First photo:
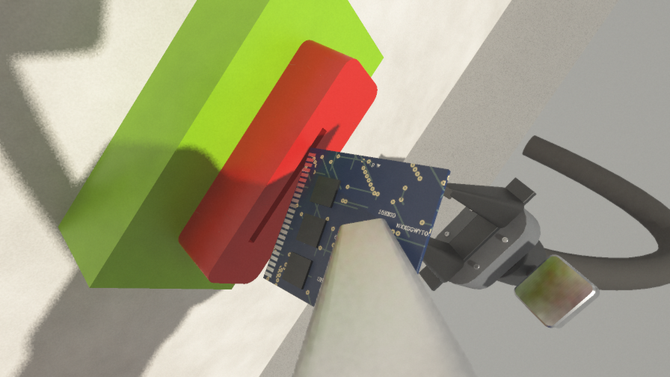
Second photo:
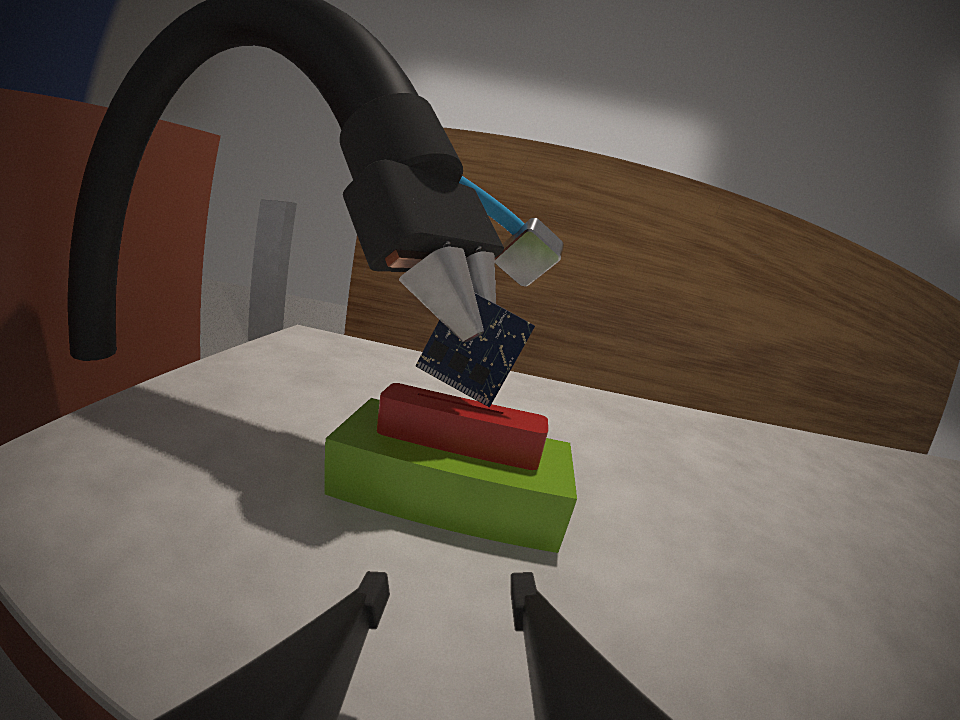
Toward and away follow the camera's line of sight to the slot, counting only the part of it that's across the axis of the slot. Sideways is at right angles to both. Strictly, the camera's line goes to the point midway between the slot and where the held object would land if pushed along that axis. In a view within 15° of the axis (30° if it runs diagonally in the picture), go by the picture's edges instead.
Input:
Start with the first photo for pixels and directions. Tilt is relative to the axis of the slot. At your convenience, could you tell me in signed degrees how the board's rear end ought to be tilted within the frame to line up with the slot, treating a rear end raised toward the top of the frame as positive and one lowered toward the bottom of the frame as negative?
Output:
-15°

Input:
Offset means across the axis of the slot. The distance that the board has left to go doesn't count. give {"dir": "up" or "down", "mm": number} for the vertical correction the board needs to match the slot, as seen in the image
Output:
{"dir": "up", "mm": 7.0}

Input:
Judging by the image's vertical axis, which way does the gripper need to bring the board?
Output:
Up

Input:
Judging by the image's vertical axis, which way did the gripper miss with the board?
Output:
Down

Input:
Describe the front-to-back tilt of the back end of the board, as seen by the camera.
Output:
Leaning toward the camera

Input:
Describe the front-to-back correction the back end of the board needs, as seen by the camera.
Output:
Leaning away from the camera

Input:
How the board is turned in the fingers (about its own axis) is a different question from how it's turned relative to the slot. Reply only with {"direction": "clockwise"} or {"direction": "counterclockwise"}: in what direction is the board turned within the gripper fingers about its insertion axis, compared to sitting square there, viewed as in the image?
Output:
{"direction": "counterclockwise"}

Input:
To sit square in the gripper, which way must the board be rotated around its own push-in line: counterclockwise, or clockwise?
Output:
It must be rotated clockwise, by 22 degrees.
